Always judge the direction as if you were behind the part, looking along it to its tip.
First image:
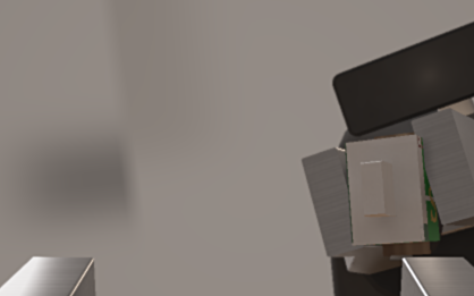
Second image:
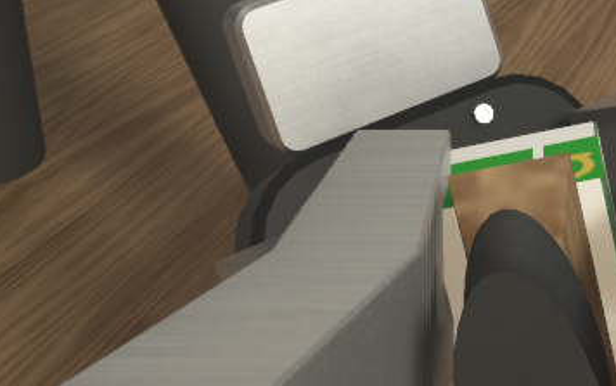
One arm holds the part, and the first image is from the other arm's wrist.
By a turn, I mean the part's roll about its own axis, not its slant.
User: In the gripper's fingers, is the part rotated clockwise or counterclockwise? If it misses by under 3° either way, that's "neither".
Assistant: counterclockwise
